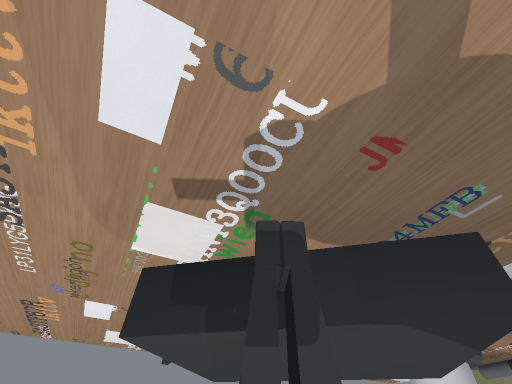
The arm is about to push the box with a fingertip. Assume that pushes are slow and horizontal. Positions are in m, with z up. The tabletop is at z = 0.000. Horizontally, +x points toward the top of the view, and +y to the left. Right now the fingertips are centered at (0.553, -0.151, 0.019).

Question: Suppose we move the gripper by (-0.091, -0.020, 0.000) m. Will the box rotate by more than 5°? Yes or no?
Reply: No

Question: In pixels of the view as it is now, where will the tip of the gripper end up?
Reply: (299, 312)

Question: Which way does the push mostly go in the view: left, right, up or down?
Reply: down

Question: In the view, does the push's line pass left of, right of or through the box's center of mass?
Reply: Through it

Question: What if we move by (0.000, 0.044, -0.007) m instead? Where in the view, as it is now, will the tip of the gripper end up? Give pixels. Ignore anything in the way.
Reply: (180, 220)
